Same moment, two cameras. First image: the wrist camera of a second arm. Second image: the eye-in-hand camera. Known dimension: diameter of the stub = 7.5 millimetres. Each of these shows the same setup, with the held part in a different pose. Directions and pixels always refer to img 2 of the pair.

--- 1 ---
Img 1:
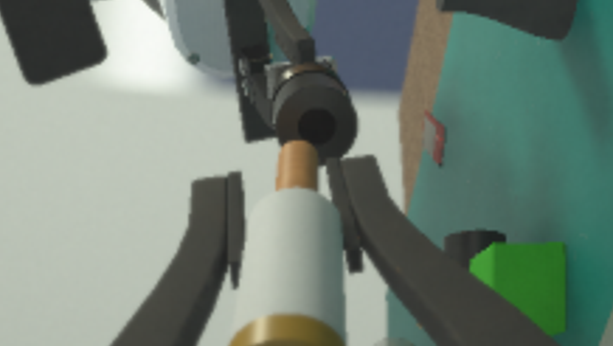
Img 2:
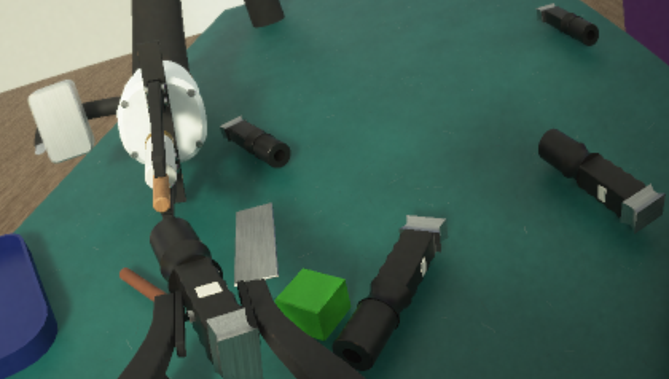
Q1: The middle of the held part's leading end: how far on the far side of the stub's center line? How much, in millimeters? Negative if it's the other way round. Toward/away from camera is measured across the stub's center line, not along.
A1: 2.8
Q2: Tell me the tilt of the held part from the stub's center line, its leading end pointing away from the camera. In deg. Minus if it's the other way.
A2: 6
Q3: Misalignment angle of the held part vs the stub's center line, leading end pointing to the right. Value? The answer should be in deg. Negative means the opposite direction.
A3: -12

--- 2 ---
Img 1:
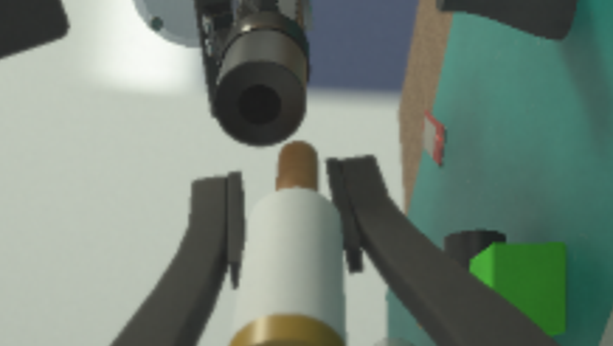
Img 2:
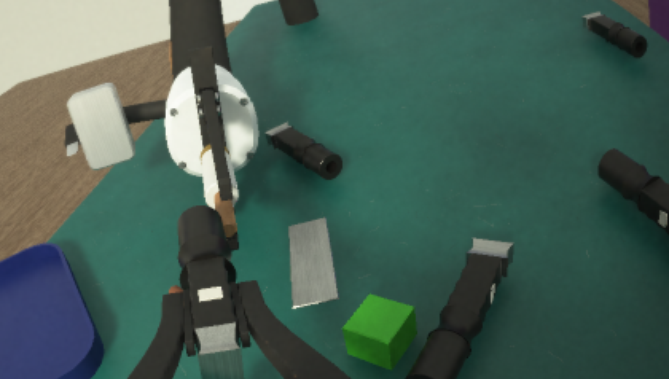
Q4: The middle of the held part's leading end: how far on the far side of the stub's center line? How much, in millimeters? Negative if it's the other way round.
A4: -6.0
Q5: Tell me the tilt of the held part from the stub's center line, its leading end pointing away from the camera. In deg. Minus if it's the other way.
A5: 1
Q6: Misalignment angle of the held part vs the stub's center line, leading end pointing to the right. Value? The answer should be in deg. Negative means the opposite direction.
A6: -2
